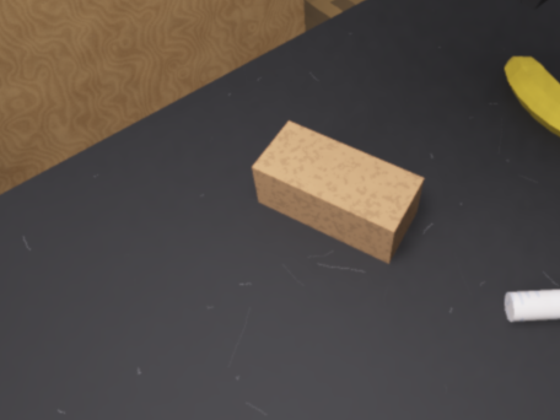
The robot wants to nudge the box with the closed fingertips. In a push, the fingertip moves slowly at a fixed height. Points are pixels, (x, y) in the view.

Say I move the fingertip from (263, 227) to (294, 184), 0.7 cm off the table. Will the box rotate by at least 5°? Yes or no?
Yes
